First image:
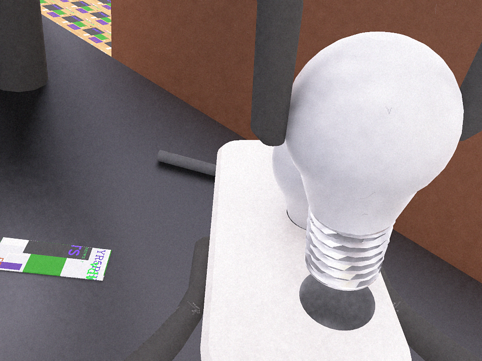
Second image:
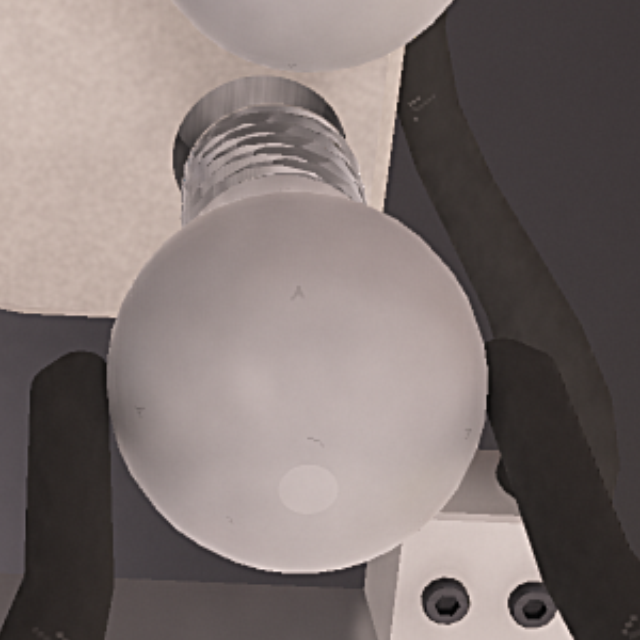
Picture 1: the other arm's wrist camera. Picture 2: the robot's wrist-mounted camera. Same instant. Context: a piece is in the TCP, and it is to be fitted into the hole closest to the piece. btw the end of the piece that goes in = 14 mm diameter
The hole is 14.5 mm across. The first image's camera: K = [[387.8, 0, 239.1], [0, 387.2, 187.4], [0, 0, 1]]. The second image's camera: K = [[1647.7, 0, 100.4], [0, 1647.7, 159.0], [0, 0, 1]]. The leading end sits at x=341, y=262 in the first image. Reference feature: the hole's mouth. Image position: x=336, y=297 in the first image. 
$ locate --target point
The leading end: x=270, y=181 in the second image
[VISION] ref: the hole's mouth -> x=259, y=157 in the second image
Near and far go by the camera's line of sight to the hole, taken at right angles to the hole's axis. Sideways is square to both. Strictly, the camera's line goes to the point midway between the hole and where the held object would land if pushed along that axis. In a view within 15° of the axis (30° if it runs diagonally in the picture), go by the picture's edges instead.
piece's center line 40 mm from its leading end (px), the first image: x=381, y=40
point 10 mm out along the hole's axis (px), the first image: x=345, y=262
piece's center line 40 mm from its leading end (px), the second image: x=307, y=484
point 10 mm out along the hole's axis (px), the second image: x=270, y=208
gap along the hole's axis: 8 mm
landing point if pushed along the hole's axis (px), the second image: x=261, y=139
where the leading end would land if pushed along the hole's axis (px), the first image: x=334, y=290
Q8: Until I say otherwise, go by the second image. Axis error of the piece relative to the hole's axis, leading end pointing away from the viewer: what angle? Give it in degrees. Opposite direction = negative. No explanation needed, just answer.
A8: 0
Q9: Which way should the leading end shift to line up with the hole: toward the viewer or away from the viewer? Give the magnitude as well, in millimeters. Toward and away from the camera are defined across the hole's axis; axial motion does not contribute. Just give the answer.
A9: away, 2 mm
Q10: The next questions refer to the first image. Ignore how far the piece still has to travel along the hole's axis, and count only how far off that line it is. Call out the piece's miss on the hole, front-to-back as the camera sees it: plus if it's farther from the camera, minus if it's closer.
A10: +1 mm
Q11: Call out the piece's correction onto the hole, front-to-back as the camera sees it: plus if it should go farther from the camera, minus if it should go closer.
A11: -1 mm
